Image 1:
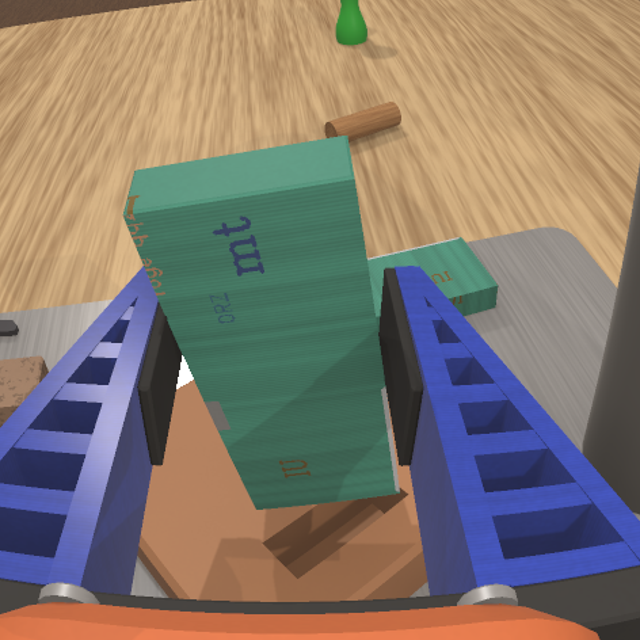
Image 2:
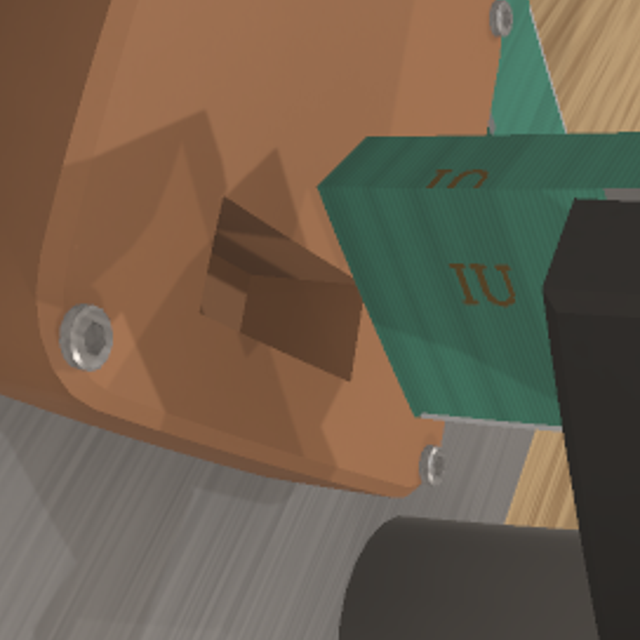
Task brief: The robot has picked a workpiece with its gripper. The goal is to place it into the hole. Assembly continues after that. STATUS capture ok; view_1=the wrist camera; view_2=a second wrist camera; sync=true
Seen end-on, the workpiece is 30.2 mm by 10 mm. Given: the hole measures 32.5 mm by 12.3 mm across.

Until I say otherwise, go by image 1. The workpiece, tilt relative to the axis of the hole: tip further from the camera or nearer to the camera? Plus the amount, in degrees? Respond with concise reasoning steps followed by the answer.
Tip at (326, 483)
50 mm back along its center line: (282, 336)
If it were straight, that would be at (311, 312)
The difference has a component of 19.0 px nearer to the camera
At about 4.11 px/mm, that's 19.0 / 4.11 = 4.6 mm
Its tail end leans asin(4.6 / 50) = 5° that way, so its tip points further from the camera
Final answer: further, 5 degrees
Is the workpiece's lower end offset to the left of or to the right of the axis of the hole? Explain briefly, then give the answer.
Tip at (326, 483), hole at (337, 519)
Gap along the axis ≈ 11.6 mm
Pushed straight in, it lands at (329, 511)
Its miss has a component of 7.2 px to the left
Scale that way ≈ 4.49 px/mm
Offset = 7.2 / 4.49 = 1.6 mm
Final answer: left
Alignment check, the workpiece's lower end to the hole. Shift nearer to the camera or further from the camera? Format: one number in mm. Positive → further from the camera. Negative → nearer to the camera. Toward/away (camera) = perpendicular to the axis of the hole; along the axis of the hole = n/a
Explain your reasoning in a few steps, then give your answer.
Image 1: tip at (326, 483), hole at (337, 519)
Image 2: tip at (386, 281), hole at (291, 298)
Let g be the gap along the axis, d the offset away from image 1's camera, and s the offset to the right in image 1
s ≈ -1.6 mm
In image 1 it looks 8.1 mm out along the axis: 0.52 g + 0.85 d + 0.01 s = 8.1
In image 2 it looks 10.2 mm out along the axis: 0.84 g + 0.41 d + 0.35 s = 10.2
Solving: g = 11.6 mm, d = 2.4 mm
Final answer: -2.4
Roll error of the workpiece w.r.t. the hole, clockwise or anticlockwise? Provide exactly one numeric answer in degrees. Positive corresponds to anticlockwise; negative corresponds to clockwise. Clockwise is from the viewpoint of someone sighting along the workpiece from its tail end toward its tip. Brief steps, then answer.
Across its tip, its midline runs from (256, 490) to (397, 474)
Matched to the hole, that would run from (271, 527) to (378, 440)
So it's rolled about 38° clockwise
Final answer: -38
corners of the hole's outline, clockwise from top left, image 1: (262, 542), (371, 464), (408, 494), (297, 579)
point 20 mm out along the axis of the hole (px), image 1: (333, 469)
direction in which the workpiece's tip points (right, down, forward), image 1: [0.18, 0.82, 0.55]
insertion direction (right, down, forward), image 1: [0.09, 0.88, 0.47]
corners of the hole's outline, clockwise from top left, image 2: (223, 195), (365, 285), (350, 382), (199, 313)
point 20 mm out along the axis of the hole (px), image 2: (451, 312)
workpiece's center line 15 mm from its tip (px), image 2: (504, 287)
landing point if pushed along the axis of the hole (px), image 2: (296, 273)
